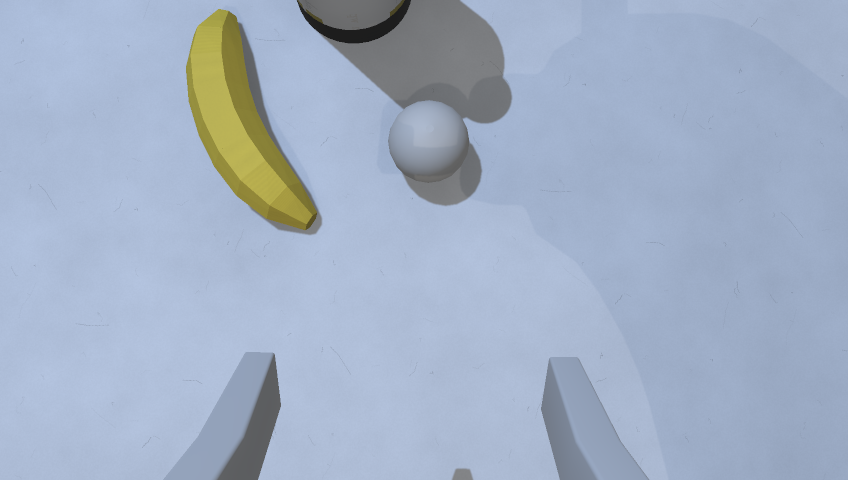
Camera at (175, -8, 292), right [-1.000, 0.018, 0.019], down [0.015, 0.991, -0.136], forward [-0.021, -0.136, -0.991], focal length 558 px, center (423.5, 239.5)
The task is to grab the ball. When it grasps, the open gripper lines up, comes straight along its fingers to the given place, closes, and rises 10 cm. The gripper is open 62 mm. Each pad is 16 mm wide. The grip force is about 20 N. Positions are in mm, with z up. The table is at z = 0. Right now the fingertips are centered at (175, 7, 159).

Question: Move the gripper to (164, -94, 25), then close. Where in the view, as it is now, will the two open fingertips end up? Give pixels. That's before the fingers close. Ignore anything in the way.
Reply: (369, 140) and (494, 142)

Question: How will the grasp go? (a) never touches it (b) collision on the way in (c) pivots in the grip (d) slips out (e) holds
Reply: e
